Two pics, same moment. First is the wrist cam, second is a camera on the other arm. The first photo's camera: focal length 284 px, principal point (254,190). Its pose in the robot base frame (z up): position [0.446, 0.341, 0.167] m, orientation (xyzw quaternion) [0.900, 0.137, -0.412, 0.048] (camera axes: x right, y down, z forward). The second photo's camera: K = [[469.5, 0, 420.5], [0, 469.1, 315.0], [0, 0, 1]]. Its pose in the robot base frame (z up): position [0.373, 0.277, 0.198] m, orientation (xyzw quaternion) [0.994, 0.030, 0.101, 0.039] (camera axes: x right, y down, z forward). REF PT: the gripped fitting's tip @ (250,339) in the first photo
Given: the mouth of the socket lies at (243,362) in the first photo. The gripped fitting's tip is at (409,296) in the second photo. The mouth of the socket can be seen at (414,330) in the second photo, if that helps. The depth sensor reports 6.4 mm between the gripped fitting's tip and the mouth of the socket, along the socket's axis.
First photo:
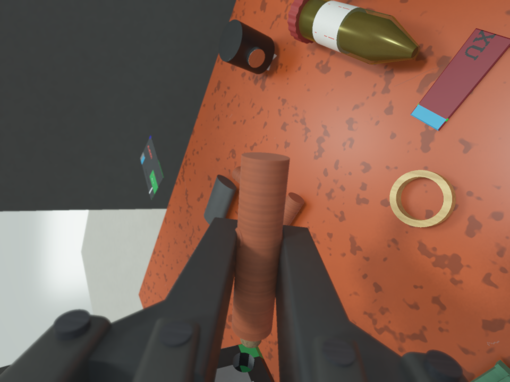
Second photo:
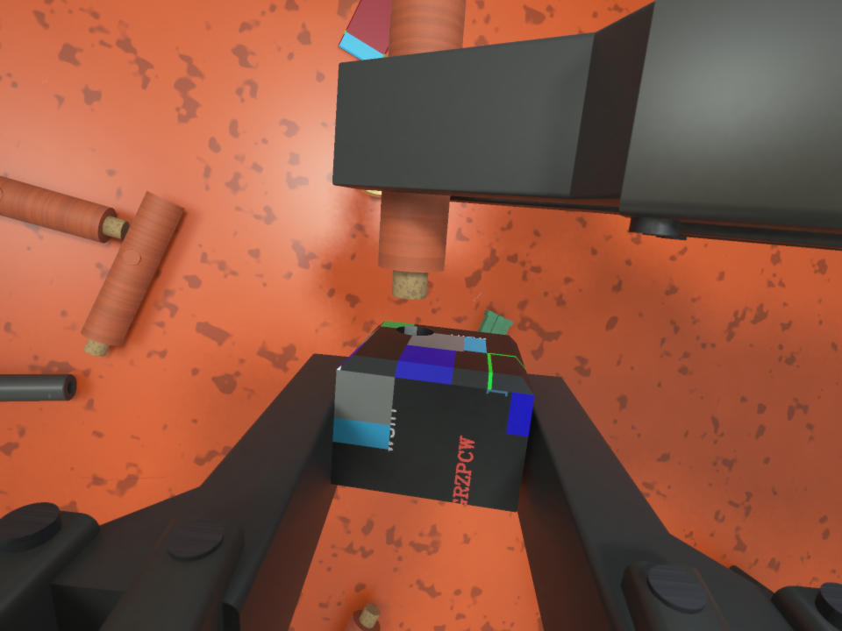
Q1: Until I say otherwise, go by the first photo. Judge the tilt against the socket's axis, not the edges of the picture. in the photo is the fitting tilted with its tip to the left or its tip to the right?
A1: right

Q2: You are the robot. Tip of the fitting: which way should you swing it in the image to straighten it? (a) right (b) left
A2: b

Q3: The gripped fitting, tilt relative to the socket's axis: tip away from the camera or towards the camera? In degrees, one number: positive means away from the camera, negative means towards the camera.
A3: 0

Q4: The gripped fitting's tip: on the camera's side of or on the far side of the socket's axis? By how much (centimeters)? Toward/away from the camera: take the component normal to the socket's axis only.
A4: Far side, 0.30 cm

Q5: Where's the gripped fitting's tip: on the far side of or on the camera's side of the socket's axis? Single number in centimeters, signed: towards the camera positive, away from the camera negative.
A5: -0.30
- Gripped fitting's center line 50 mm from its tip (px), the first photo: (262,198)
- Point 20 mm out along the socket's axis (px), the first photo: (249,312)
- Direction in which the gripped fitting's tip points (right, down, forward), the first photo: [-0.07, 0.96, 0.28]
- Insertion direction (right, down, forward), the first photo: [-0.10, 0.95, 0.29]
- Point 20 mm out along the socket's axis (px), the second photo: (424,229)
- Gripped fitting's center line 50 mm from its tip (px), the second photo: (427,21)
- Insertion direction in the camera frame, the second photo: [-0.09, 0.97, 0.20]
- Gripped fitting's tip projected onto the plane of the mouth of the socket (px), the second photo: (406,326)
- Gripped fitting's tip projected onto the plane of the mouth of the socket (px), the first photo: (248,355)
